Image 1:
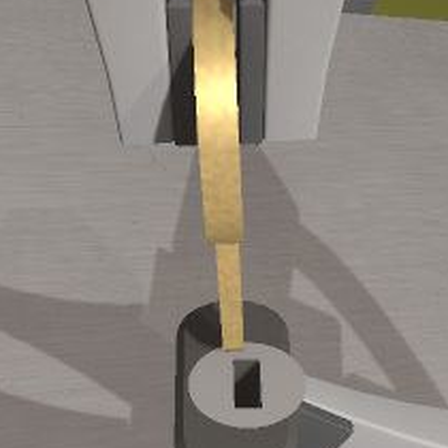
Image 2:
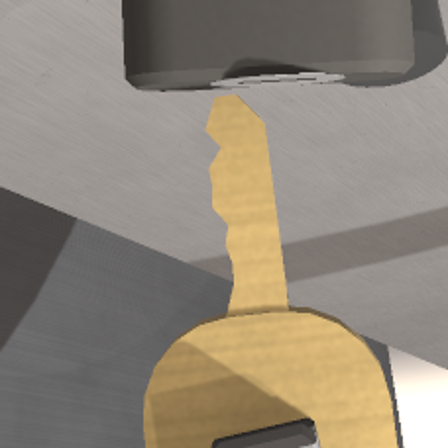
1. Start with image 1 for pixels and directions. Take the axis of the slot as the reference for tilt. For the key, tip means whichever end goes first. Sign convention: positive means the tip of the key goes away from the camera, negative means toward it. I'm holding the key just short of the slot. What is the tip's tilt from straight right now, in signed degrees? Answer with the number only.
4
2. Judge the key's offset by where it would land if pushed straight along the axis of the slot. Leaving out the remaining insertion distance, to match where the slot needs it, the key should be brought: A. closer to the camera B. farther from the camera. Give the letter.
A
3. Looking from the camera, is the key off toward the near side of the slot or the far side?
Far side
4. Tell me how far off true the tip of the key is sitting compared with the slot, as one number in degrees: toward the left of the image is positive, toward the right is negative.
-2°
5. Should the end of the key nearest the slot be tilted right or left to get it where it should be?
left
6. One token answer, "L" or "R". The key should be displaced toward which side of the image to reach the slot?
R
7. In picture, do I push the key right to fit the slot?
Yes
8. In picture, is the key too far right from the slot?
No
